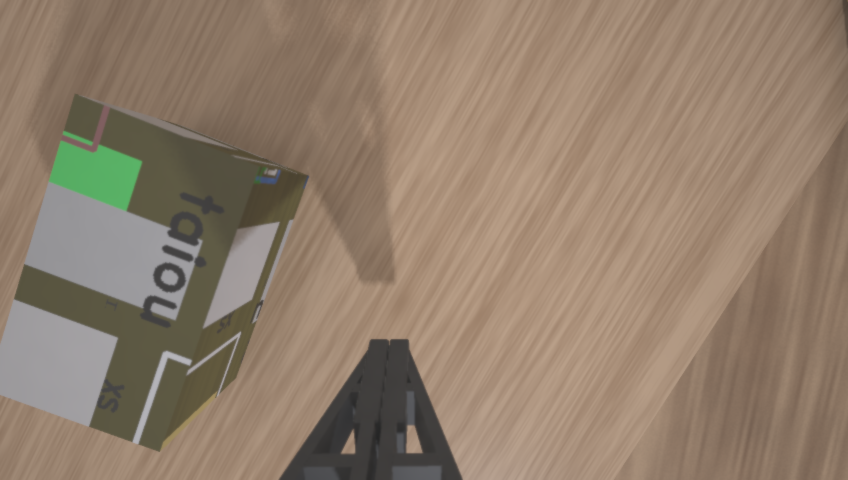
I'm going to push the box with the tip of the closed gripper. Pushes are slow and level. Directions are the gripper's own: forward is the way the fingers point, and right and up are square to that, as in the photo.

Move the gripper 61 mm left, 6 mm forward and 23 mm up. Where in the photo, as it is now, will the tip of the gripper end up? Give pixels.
(181, 279)

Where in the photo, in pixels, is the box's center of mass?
(172, 266)

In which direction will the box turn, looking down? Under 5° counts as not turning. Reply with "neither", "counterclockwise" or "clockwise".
clockwise
